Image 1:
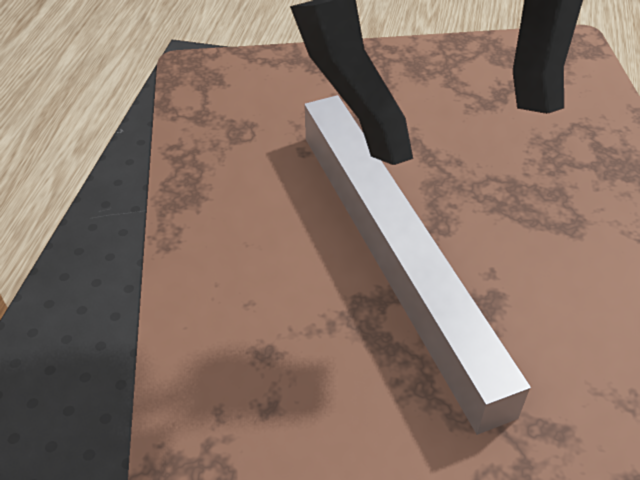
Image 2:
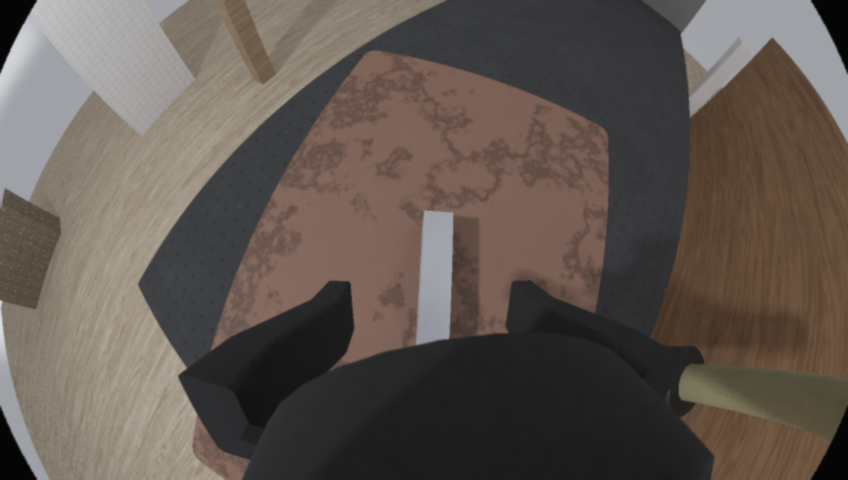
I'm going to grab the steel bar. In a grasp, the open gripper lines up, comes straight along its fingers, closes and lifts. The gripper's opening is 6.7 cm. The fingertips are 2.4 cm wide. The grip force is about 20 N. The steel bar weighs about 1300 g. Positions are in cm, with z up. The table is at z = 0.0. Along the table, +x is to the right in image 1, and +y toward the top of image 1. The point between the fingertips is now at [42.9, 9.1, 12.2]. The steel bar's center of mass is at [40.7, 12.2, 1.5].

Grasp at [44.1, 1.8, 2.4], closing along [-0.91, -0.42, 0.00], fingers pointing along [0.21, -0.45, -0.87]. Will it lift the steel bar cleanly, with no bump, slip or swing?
No.
